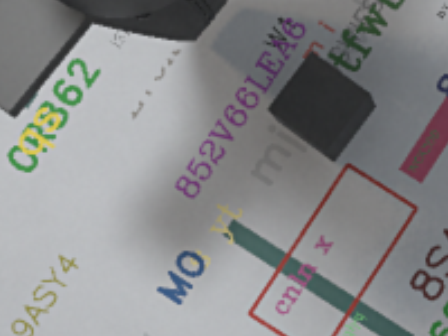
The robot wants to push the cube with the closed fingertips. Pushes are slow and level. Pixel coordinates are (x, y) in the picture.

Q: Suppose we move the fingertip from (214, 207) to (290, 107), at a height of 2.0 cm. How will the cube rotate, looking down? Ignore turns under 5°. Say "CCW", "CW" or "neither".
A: CW
